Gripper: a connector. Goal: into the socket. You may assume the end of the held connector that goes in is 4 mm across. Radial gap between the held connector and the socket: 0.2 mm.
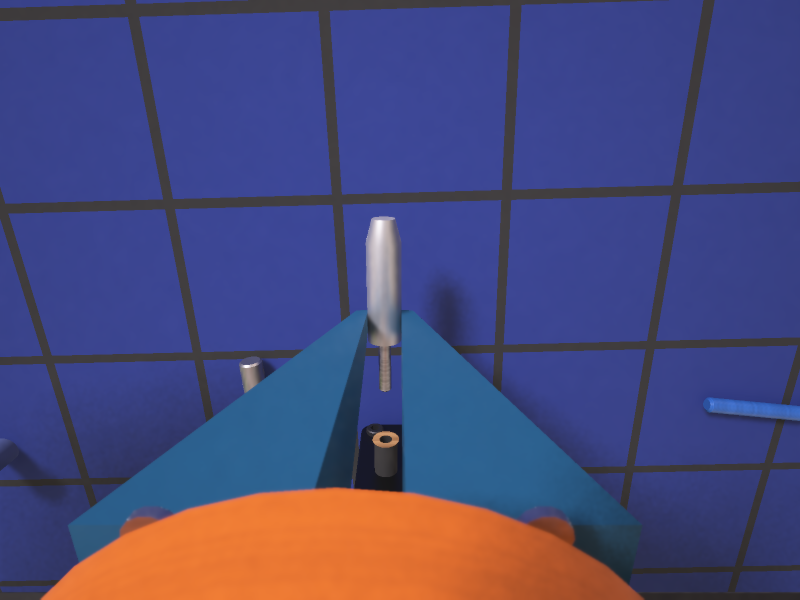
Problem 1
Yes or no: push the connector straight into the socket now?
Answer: Yes. It's lined up and straight, so push it straight in.
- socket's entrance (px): x=385, y=439
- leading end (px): x=385, y=389
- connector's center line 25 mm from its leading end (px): x=384, y=318
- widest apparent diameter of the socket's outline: 13 px
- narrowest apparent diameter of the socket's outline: 8 px
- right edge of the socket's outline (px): x=392, y=439
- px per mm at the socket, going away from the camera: 1.8
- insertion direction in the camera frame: [0.00, 0.94, 0.34]
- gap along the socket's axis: 19.2 mm
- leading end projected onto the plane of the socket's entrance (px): x=385, y=439
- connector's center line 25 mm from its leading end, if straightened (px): x=384, y=318
